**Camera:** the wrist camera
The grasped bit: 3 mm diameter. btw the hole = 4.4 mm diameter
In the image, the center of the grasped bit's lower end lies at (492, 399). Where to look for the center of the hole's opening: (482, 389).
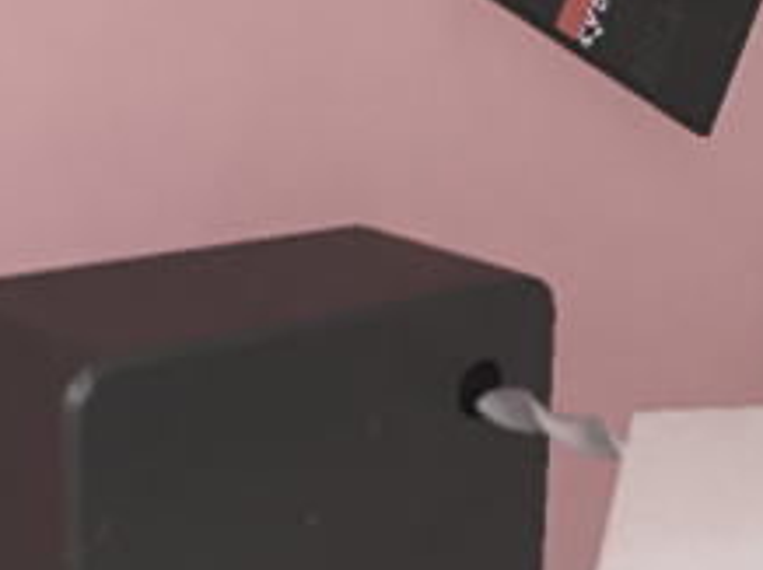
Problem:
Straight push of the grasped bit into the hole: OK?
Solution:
Yes. It's lined up and straight, so slide it straight in.
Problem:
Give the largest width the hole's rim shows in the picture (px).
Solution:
60 px
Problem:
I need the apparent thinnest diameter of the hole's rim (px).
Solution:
42 px
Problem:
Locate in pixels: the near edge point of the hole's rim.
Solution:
(462, 382)
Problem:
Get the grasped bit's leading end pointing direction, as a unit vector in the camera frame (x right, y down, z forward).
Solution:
[-0.78, -0.21, 0.58]
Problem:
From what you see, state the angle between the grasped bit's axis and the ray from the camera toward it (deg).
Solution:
46°
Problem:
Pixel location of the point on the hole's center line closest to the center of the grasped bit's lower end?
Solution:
(492, 393)
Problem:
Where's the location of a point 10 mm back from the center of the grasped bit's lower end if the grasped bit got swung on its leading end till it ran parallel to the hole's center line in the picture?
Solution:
(590, 435)
